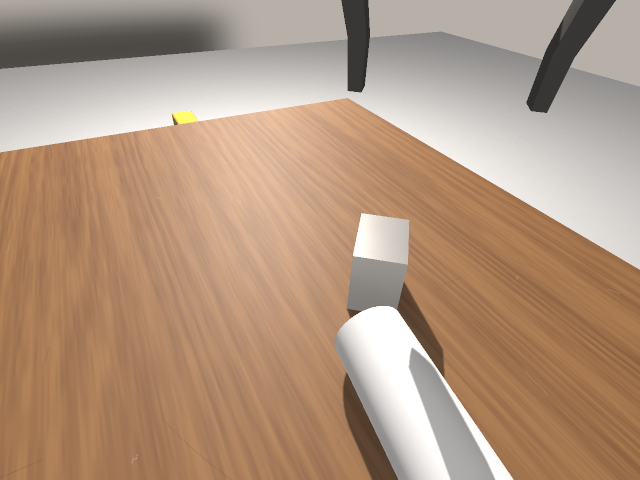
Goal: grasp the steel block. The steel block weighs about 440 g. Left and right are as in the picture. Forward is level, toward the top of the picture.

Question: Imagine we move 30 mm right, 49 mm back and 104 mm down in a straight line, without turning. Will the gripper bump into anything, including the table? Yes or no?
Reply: Yes
